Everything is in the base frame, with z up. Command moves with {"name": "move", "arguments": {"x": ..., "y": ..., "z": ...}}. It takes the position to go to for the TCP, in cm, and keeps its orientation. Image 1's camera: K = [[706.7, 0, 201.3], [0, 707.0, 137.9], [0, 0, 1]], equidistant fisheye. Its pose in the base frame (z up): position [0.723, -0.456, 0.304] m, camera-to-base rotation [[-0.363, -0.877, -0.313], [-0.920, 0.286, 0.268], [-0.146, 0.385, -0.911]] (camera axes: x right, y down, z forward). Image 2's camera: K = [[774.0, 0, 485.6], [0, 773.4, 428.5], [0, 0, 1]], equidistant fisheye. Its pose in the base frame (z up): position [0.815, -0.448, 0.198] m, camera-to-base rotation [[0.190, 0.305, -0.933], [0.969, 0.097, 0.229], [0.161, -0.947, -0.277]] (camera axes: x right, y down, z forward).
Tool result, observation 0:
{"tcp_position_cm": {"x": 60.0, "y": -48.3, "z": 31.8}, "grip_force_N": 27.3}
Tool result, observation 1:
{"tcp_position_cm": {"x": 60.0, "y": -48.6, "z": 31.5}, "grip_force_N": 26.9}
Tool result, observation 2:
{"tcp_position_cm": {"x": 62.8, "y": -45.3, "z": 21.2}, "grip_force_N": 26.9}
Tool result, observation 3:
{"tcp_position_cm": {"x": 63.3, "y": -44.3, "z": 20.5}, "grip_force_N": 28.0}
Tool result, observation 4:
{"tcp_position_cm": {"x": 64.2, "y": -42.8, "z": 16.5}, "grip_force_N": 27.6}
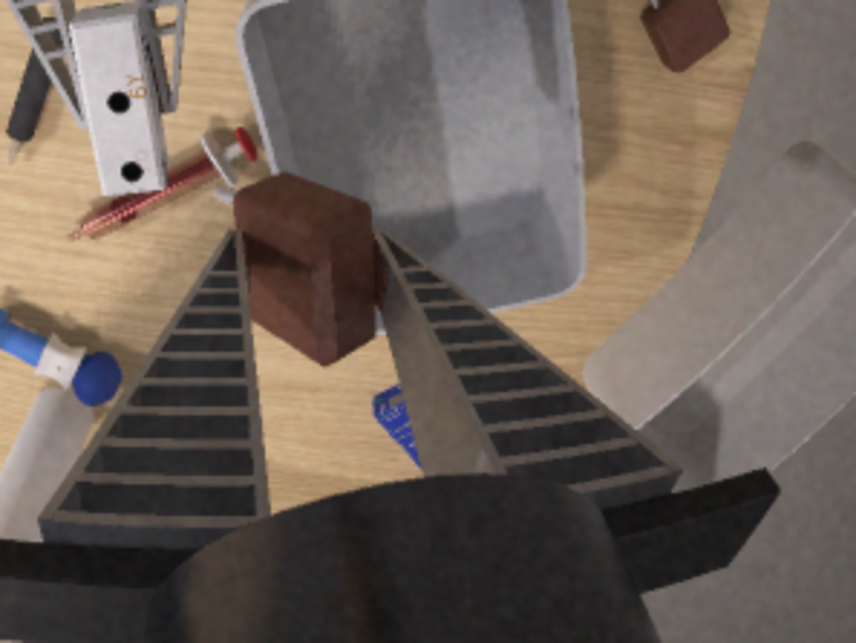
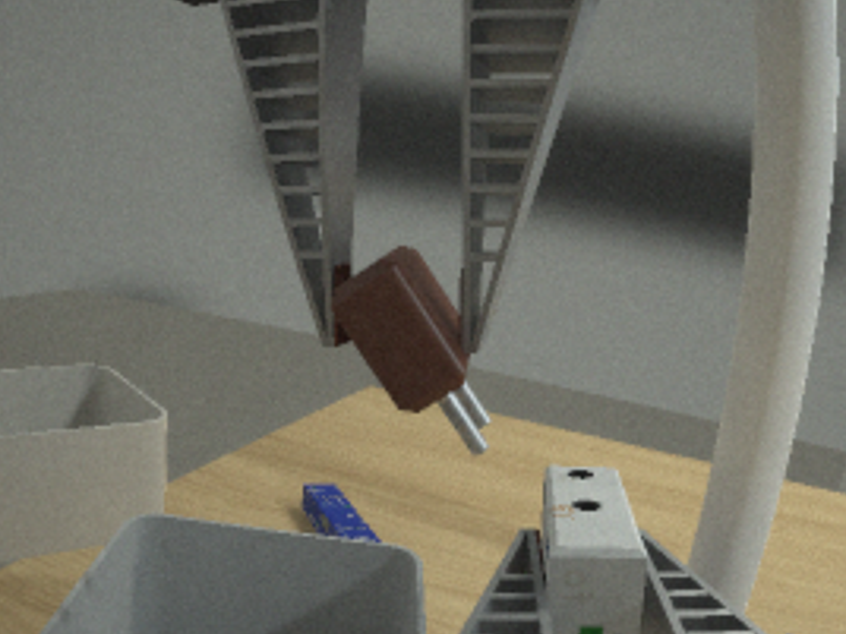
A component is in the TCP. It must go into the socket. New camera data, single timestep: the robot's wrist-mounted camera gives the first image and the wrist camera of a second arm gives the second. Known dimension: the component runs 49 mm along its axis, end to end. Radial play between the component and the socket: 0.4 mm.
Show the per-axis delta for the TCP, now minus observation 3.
{"x": 0.9, "y": 1.5, "z": -4.0}
